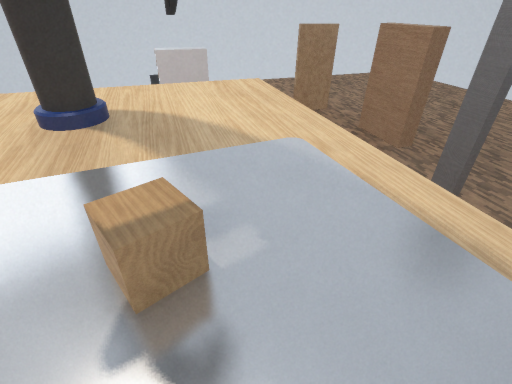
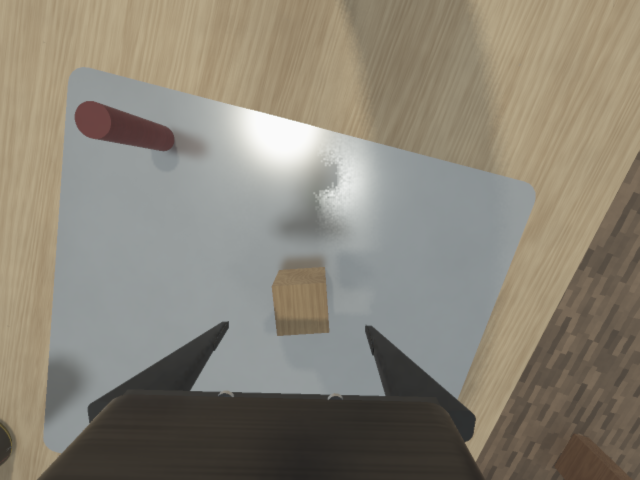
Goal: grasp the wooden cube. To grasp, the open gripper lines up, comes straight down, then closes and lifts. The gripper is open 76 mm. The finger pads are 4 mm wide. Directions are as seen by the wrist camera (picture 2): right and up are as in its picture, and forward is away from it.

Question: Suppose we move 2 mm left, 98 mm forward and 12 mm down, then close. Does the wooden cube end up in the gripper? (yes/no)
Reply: yes

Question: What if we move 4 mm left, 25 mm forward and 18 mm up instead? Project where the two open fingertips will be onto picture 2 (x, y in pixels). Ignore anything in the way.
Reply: [234, 284] and [352, 287]

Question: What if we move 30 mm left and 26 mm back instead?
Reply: [147, 340] and [309, 344]
